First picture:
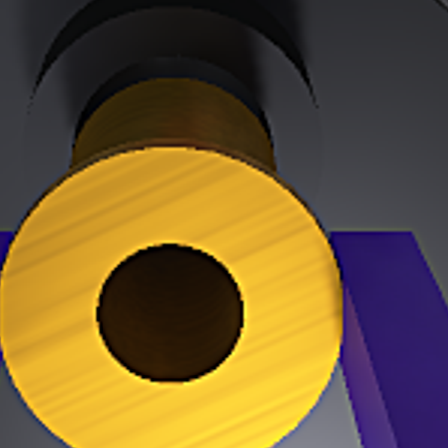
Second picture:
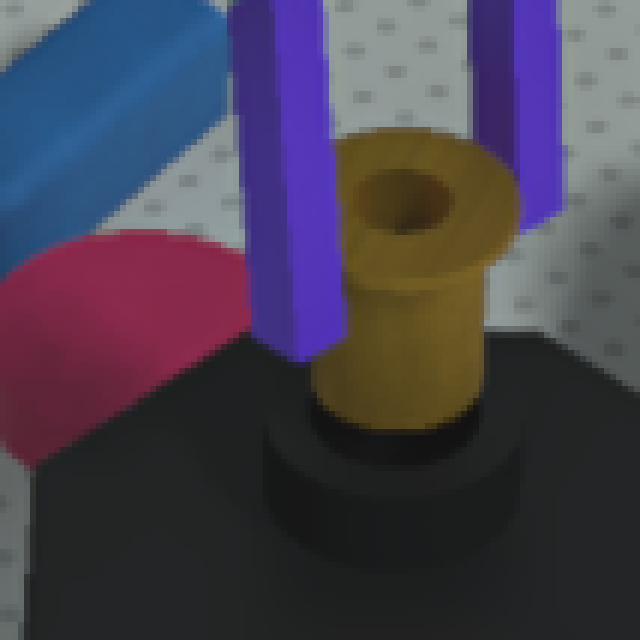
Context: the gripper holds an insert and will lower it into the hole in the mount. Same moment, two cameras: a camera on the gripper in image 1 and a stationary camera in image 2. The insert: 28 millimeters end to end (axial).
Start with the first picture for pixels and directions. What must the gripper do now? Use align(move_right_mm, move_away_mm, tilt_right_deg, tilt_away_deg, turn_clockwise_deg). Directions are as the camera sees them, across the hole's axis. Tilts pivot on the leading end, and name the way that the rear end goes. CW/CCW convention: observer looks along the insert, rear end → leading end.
align(-0.1, 0.0, 0, 0, 0)
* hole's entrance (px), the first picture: (172, 153)
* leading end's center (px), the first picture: (173, 177)
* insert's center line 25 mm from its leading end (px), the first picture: (170, 296)
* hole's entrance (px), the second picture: (394, 410)
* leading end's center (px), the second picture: (396, 372)
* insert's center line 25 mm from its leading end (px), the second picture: (401, 220)
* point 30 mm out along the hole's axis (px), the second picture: (401, 229)
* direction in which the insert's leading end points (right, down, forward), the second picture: [0.04, 0.65, 0.76]
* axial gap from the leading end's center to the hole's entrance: 6.5 mm
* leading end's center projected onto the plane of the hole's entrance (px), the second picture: (395, 410)
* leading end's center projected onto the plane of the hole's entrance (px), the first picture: (173, 153)
